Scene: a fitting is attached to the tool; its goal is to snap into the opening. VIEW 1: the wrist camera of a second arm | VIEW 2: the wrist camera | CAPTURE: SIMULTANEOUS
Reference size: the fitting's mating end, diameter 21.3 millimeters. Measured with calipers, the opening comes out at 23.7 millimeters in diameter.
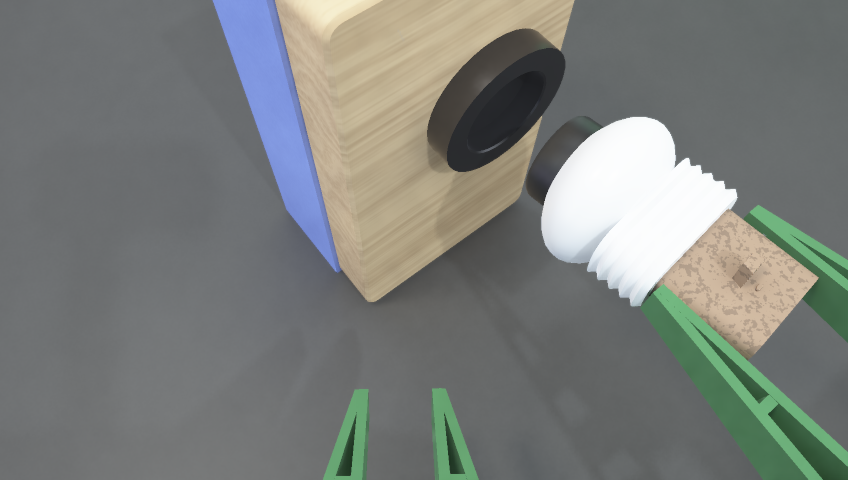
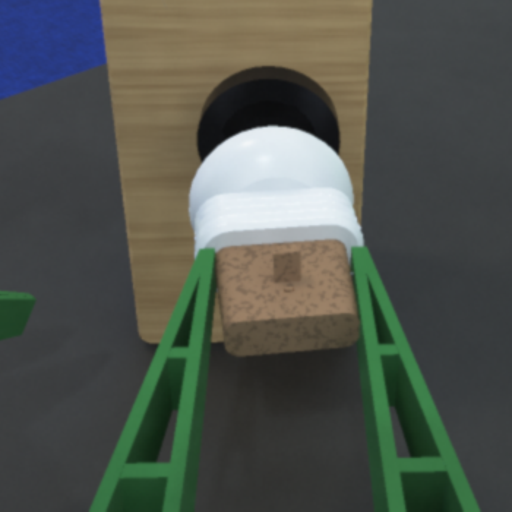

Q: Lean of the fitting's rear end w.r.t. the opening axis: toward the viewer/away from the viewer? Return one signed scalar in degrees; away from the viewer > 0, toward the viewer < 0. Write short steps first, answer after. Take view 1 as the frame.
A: If it were straight, the fitting would be seen about 72° from end-on
It's seen about 71° from end-on
Its rear end leans 72 - 71 = 1° toward the viewer, so its tip points away from the viewer
So: -1
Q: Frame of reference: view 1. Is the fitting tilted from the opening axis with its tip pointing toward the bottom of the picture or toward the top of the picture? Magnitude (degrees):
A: 7° down
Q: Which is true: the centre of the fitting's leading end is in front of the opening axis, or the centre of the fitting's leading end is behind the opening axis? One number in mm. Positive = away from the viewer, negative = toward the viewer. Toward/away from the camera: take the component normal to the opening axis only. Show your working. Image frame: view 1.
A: View 1: tip at (556, 155), opening at (507, 113)
View 2: tip at (266, 171), opening at (268, 142)
Let g be the gap along the axis, d the offset away from view 1's camera, and s the offset downward in view 1
s ≈ -0.9 mm
In view 1 it looks 14.3 mm out along the axis: 0.92 g + 0.39 d = 14.3
In view 2 it looks -0.3 mm across the axis (right is positive): 0.55 d - 0.83 s = -0.3
Solving: g = 16.4 mm, d = -1.9 mm
So: -1.9
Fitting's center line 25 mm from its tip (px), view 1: (648, 222)
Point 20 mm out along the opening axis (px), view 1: (566, 170)
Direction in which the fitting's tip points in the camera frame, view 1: [-0.69, -0.61, 0.40]
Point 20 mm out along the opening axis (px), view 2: (267, 188)
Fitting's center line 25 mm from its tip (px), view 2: (276, 231)
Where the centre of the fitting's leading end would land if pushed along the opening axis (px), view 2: (267, 135)
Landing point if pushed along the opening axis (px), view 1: (507, 108)
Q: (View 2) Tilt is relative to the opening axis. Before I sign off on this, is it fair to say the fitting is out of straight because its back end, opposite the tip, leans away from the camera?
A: No
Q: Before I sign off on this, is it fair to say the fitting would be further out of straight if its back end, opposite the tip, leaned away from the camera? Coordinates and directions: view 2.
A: No
